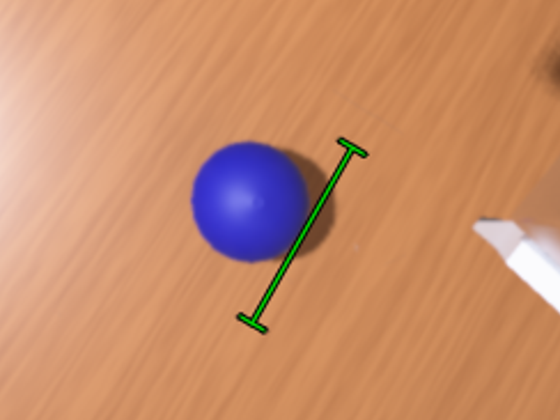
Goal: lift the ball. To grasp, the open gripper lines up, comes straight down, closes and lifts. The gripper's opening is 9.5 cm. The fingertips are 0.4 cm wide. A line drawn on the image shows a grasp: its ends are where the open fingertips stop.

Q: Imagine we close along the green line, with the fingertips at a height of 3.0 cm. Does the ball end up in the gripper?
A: No
